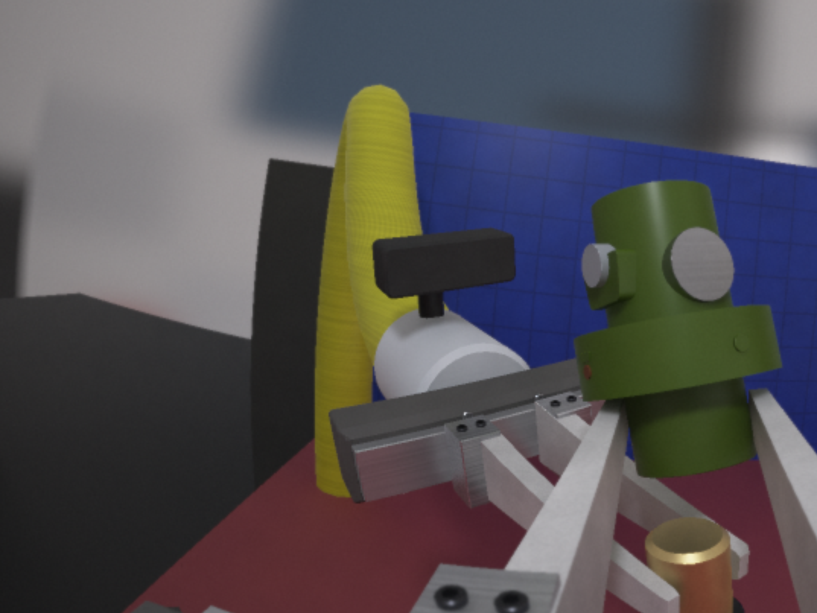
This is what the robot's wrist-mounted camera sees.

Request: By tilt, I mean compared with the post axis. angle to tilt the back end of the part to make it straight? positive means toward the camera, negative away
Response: +17.4°
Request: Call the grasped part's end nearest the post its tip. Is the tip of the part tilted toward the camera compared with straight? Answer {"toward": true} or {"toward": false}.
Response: {"toward": true}
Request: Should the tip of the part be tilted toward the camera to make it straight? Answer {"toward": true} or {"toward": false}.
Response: {"toward": false}
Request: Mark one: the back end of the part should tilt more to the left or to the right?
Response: right
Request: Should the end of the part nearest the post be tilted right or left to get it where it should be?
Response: left
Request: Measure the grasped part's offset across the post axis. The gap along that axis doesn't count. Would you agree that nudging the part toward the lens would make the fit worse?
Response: No
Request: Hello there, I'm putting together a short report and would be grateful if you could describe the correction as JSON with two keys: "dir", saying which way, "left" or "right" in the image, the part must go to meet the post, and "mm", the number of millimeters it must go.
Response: {"dir": "left", "mm": 4.1}
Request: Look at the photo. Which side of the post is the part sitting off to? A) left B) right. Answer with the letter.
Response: B
